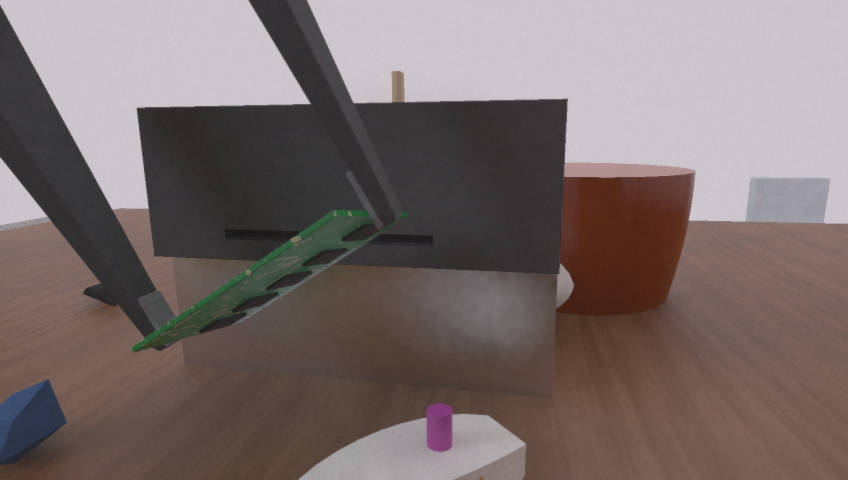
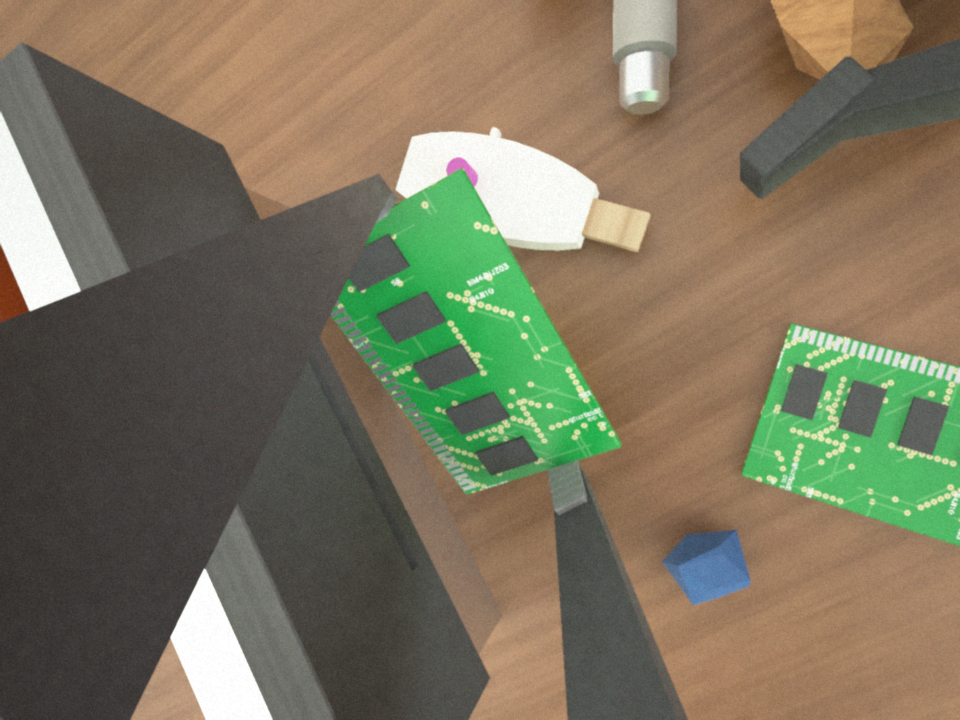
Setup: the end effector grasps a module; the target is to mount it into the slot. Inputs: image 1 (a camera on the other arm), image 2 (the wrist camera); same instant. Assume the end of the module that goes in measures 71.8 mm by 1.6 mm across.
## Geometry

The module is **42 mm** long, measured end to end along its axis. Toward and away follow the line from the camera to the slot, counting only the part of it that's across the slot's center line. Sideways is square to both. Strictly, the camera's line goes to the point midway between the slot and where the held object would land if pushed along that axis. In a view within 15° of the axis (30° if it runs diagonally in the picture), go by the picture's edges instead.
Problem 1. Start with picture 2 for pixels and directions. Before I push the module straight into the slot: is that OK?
Not yet. Tilt the module's back end 7° up in the image and 11° away from the camera, pivoting on its leading end. Turn it 32° clockwise, as seen from its back end. Move the module 9 mm towards the camera. Then guide it straight in.
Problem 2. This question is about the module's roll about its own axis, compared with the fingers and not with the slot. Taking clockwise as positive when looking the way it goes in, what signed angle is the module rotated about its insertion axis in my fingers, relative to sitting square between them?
-3°
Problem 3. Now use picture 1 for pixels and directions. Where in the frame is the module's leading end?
(318, 271)
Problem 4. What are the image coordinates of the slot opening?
(324, 237)
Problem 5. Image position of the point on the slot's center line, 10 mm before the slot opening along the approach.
(312, 243)
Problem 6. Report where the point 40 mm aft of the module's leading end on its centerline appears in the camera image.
(231, 286)
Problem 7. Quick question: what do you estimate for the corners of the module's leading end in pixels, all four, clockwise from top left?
(242, 316), (402, 214), (404, 219), (244, 320)
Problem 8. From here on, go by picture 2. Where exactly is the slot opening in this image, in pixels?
(339, 415)
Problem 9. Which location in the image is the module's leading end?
(388, 389)
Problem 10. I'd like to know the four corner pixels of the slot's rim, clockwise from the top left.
(264, 272), (273, 274), (418, 565), (412, 571)
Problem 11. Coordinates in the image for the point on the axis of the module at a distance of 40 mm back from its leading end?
(540, 326)
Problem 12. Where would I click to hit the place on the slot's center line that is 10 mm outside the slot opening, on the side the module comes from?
(375, 394)
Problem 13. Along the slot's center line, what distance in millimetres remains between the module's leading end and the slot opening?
10 mm
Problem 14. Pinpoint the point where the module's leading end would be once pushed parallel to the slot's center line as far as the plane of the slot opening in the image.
(355, 408)
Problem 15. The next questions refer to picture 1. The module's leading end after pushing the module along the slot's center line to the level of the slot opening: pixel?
(329, 263)
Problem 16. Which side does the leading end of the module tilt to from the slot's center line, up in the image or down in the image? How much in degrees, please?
down, 12°
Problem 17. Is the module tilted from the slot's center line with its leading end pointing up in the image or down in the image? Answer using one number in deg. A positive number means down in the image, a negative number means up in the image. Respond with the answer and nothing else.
12
